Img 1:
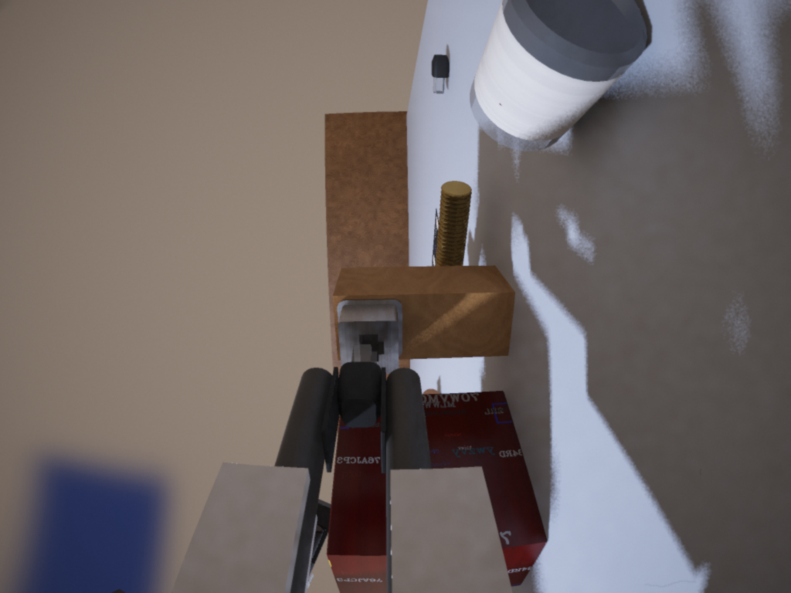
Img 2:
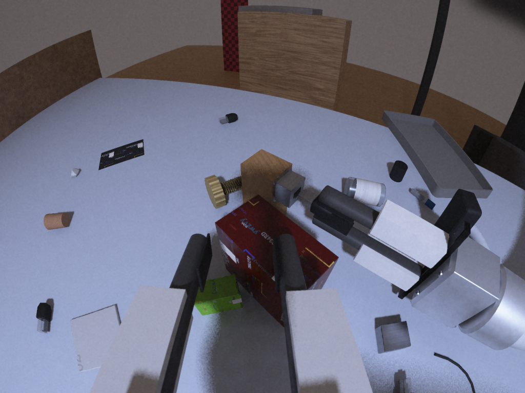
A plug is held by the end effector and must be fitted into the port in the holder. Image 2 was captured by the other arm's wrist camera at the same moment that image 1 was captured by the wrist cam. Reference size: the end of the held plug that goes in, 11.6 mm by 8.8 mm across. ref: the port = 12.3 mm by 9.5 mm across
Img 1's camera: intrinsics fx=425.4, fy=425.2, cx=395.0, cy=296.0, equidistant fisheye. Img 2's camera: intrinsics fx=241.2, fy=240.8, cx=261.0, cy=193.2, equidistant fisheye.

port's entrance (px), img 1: (369, 348)
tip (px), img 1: (362, 357)
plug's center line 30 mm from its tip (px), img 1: (359, 406)
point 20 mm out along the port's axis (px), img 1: (367, 376)
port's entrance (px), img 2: (297, 192)
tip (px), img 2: (301, 193)
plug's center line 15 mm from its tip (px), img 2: (315, 202)
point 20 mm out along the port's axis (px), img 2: (316, 203)
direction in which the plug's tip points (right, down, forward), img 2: [-0.75, -0.48, 0.45]
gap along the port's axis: 4.8 mm
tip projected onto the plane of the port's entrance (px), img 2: (296, 191)
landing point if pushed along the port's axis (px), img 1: (363, 350)

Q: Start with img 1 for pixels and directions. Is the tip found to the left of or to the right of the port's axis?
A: left

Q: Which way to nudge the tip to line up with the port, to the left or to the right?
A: right

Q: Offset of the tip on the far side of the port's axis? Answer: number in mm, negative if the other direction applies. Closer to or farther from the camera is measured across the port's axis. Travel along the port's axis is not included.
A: 1.3

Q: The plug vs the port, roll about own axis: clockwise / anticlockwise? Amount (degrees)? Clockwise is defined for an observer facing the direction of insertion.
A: clockwise, 1°

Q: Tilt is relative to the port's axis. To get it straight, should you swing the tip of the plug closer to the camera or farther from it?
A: farther
